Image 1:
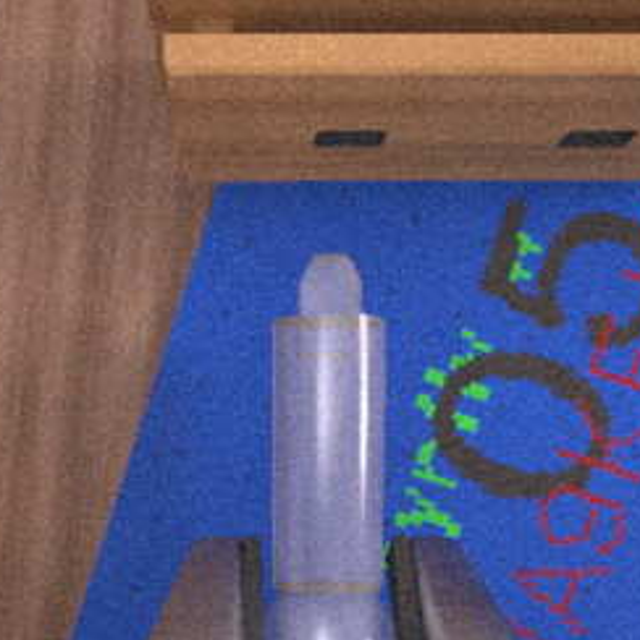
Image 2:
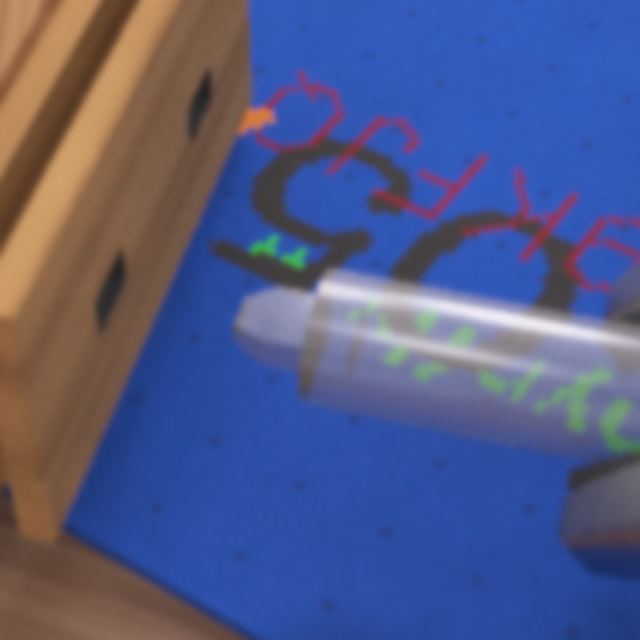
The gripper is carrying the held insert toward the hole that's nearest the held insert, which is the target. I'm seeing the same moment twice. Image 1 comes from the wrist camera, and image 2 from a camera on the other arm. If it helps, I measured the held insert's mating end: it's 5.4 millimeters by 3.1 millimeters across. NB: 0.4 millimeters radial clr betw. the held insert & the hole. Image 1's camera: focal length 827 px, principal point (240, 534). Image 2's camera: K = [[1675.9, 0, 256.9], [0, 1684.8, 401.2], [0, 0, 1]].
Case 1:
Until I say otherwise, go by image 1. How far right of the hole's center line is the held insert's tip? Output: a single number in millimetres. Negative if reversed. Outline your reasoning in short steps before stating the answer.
Tip at (329, 257), hole at (349, 139)
Gap along the axis ≈ 10.9 mm
Pushed straight in, it lands at (331, 131)
Its miss has a component of 18.7 px left
Scale that way ≈ 11.29 px/mm
Offset = 18.7 / 11.29 = 1.7 mm
=> -1.7

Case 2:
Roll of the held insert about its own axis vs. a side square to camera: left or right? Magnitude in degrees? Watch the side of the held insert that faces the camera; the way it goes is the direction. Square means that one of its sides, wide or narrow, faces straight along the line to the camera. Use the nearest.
Right, 6°

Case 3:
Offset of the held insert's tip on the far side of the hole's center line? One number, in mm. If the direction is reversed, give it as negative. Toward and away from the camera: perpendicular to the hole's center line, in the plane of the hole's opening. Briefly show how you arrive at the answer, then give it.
Image 1: tip at (329, 257), hole at (349, 139)
Image 2: tip at (240, 319), hole at (111, 291)
Let g be the gap along the axis, d the offset away from image 1's camera, and s the offset to the right in image 1
s ≈ -1.7 mm
In image 1 it looks 9.5 mm out along the axis: 0.94 g + 0.34 d = 9.5
In image 2 it looks 0.2 mm across the axis (down is positive): 0.57 d - 0.82 s = 0.2
Solving: g = 10.9 mm, d = -2.1 mm
=> -2.1

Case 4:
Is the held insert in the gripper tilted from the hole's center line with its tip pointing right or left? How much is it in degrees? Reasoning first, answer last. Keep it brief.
Tip at (329, 257)
30 mm back along its center line: (327, 587)
If it were straight, that would be at (326, 587)
The difference has a component of 0.4 px right
At about 10.83 px/mm, that's 0.4 / 10.83 = 0.0 mm
Its back end leans asin(0.0 / 30) = 0° that way
=> 0°
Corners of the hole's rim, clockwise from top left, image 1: (317, 131), (387, 131), (380, 147), (313, 147)
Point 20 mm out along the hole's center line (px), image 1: (347, 363)
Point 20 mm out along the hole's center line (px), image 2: (368, 342)
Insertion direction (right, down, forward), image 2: [-0.96, -0.20, 0.20]
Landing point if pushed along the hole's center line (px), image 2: (100, 291)
